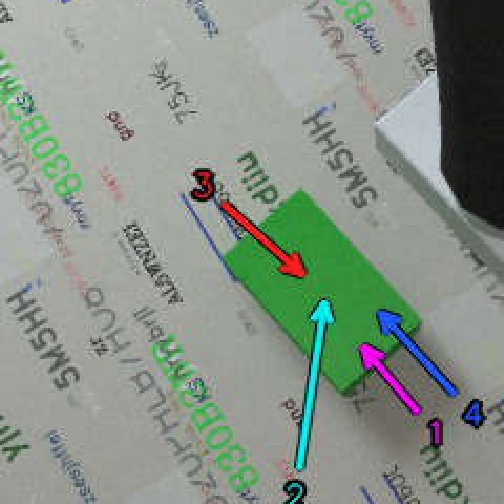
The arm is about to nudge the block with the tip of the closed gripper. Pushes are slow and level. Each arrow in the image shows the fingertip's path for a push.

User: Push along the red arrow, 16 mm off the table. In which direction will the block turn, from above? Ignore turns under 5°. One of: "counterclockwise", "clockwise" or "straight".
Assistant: straight
